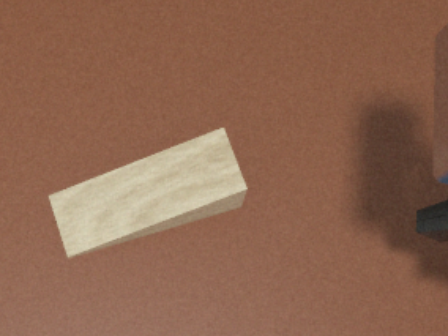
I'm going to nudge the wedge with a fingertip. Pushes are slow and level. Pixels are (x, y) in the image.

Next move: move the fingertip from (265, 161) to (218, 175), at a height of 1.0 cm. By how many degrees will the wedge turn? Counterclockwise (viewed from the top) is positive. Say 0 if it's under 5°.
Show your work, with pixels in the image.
In the image, it goes mostly left.
The center of mass is at (169, 189).
The push's line passes through the center of mass.
Pushing left, through the center of mass, slides it with almost no turn.
Answer: 0
